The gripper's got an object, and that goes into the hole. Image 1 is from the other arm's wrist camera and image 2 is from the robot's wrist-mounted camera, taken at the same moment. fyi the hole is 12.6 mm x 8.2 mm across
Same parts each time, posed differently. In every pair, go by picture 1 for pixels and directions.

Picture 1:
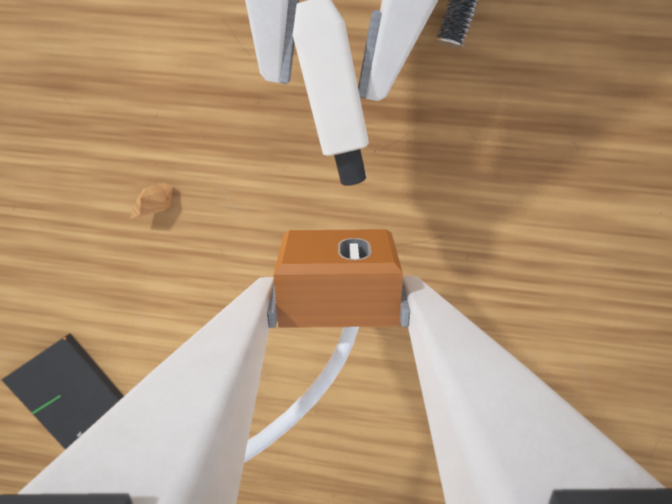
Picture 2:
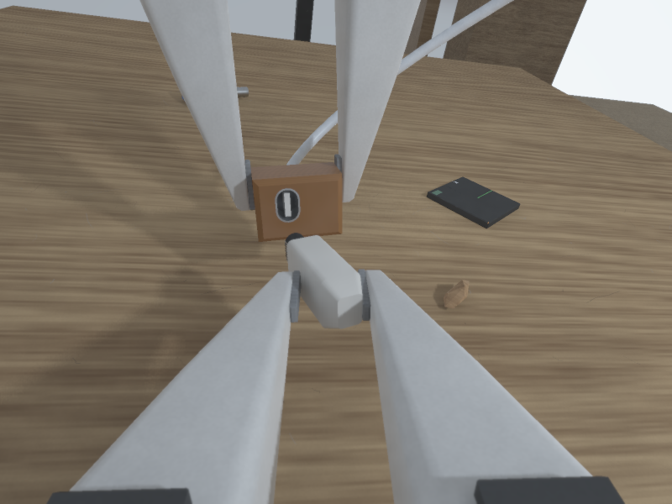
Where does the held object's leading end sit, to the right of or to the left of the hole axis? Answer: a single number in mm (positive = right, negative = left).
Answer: -0.5

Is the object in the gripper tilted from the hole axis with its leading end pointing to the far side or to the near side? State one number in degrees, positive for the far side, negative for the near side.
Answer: 1

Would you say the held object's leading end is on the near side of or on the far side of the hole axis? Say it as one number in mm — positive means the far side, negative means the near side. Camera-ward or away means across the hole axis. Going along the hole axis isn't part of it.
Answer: 9.6

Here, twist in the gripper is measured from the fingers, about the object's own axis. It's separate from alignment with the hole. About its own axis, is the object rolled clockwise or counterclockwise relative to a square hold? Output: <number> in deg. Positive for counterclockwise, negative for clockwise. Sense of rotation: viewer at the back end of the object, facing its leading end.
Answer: 0

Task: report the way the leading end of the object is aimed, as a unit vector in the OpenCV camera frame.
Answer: [0.23, 0.86, 0.46]

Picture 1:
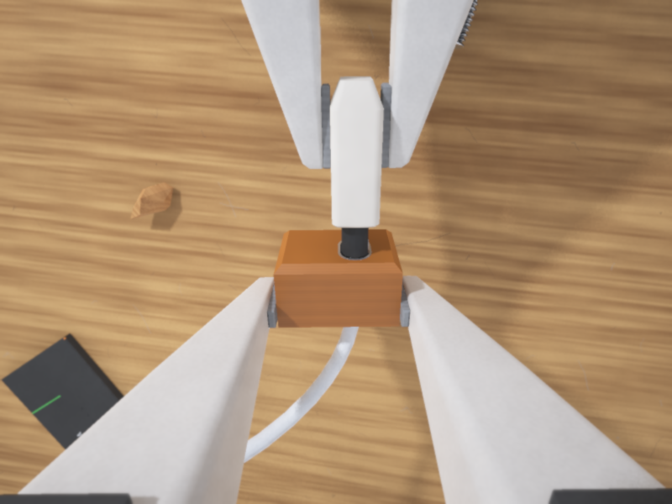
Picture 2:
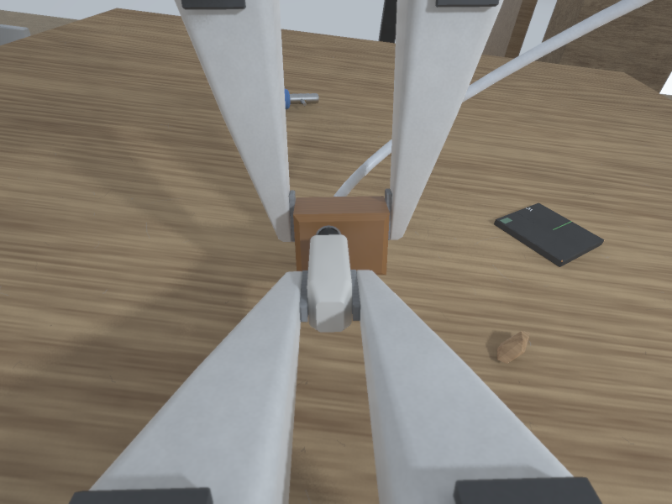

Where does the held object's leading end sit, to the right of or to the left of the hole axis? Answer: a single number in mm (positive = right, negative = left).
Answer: 0.0

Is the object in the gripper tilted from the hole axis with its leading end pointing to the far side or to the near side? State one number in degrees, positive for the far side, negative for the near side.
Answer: 0

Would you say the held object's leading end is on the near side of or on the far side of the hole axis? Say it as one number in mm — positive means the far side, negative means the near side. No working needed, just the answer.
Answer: 0.0

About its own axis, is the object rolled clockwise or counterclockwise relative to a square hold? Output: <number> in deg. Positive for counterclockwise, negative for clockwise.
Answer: 0

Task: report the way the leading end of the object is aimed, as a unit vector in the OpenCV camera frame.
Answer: [0.01, 0.89, 0.46]
